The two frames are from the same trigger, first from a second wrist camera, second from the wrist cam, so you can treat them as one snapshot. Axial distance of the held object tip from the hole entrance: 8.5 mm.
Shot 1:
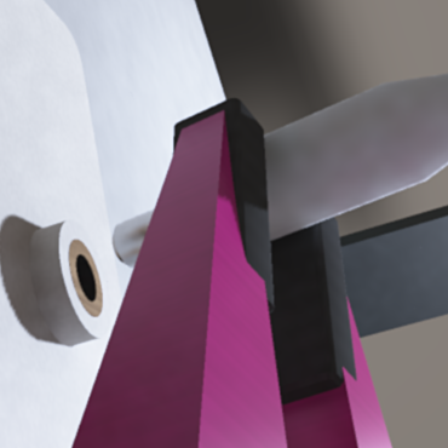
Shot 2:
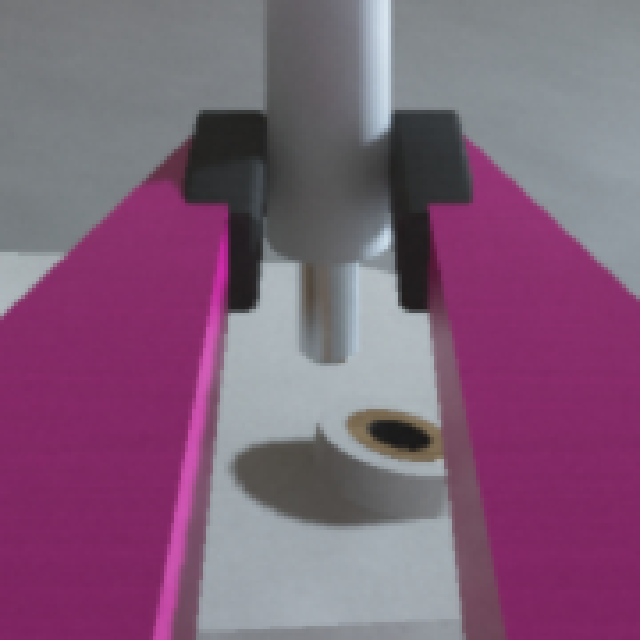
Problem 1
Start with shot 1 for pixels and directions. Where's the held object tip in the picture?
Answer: (121, 248)
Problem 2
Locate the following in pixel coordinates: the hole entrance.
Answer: (86, 277)
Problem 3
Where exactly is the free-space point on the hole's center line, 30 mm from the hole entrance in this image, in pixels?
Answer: (315, 208)
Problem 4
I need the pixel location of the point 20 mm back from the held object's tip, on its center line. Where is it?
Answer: (274, 185)
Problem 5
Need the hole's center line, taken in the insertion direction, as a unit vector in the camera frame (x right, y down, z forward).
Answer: [-0.92, 0.31, 0.22]
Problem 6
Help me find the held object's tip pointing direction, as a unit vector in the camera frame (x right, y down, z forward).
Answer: [-0.83, 0.39, 0.39]
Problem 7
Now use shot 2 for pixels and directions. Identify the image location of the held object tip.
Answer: (328, 354)
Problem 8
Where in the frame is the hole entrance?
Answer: (399, 435)
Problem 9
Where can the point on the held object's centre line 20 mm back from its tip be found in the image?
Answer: (327, 142)
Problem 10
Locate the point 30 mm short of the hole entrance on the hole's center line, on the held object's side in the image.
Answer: (463, 125)
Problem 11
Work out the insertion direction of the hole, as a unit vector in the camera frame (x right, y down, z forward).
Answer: [-0.19, 0.97, 0.13]
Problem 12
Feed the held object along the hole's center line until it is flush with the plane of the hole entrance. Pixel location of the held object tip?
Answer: (310, 443)
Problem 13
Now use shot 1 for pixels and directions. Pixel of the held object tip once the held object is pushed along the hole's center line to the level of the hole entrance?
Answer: (54, 268)
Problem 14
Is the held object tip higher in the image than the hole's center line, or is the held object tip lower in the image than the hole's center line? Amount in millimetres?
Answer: 2.2 mm higher
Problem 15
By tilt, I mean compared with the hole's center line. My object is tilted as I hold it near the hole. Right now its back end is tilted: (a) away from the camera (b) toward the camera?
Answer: b
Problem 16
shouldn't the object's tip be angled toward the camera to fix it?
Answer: yes
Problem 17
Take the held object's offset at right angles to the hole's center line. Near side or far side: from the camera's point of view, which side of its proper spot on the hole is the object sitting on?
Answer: Near side
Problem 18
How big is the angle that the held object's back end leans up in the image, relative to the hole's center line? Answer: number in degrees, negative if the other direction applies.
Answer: 5
